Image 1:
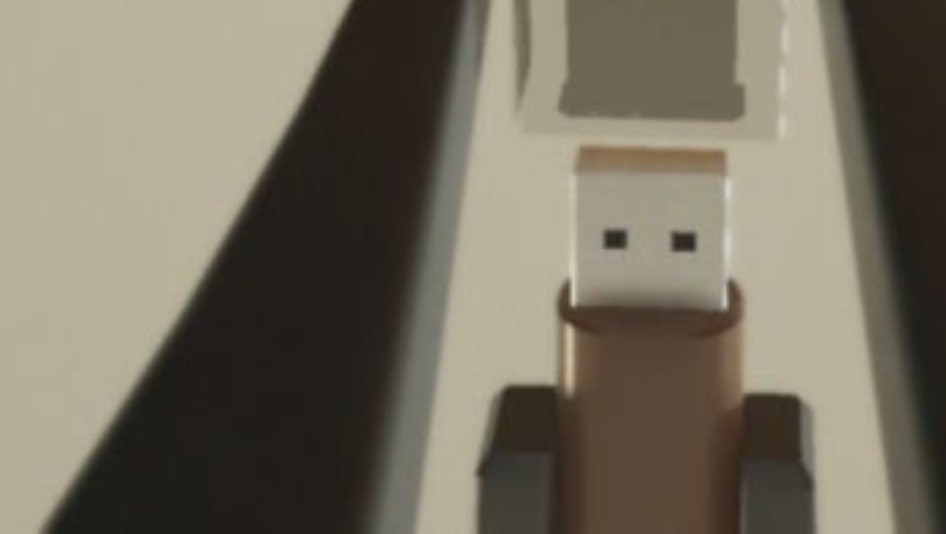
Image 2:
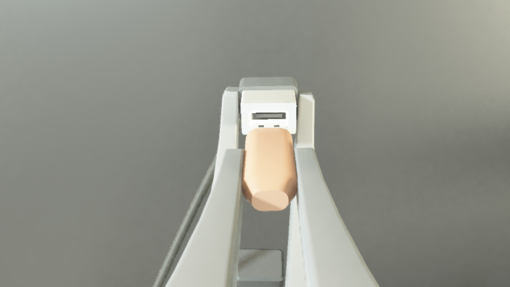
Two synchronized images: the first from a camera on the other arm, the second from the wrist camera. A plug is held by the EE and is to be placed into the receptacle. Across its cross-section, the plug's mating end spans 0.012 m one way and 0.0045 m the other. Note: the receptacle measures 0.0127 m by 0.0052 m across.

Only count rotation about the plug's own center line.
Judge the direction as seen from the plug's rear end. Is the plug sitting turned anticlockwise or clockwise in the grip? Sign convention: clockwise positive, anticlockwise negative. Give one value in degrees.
0
